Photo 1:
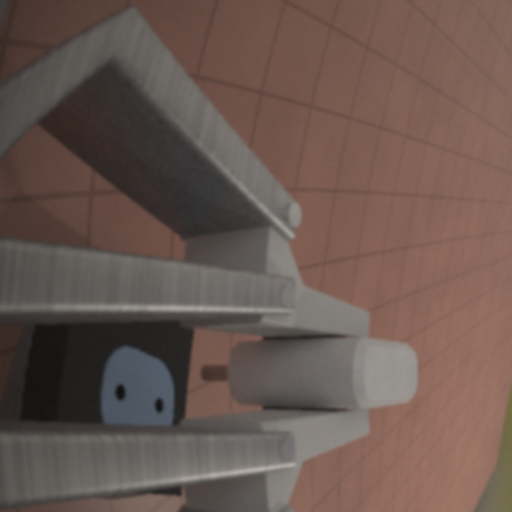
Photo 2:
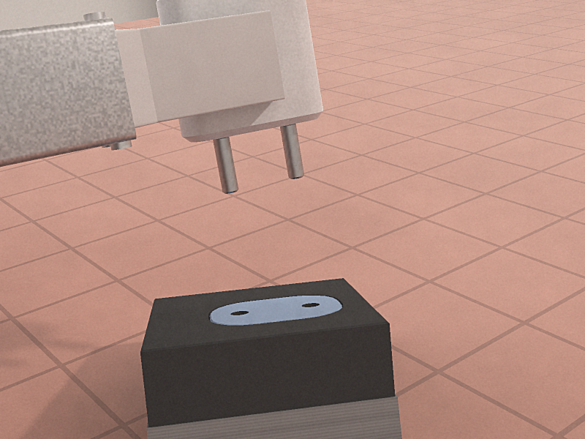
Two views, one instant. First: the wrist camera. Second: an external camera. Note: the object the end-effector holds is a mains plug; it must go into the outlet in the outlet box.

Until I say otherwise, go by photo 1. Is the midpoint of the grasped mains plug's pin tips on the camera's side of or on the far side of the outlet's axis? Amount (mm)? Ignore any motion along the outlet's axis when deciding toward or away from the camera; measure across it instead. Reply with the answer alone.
2.2 mm to the far side
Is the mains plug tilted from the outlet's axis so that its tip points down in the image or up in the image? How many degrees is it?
2° up
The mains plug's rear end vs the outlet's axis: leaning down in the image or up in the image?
down
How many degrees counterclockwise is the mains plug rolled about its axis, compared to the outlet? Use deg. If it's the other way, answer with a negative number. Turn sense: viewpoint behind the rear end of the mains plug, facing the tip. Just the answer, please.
14
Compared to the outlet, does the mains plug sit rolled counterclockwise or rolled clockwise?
counterclockwise
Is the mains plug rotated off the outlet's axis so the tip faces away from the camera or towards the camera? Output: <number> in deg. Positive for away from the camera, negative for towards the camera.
6
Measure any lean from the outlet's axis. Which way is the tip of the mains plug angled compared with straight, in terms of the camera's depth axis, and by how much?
Away from the camera, 6°
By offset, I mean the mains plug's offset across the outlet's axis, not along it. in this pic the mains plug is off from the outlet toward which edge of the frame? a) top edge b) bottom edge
a
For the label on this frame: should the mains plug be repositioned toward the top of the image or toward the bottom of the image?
Bottom
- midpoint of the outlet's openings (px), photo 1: (140, 399)
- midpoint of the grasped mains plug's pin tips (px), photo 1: (225, 373)
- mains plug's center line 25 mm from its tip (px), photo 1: (297, 373)
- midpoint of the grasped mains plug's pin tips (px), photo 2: (264, 185)
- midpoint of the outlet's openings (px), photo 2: (275, 309)
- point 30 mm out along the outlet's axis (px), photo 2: (264, 196)
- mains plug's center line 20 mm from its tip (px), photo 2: (251, 111)
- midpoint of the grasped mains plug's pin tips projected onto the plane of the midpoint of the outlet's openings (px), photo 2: (275, 303)
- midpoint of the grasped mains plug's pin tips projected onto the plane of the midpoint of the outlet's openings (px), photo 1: (144, 377)
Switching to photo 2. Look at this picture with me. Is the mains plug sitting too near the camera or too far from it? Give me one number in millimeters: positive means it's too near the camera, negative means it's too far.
-6.7 mm
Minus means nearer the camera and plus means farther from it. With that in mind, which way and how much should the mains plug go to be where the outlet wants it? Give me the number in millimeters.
-6.7 mm
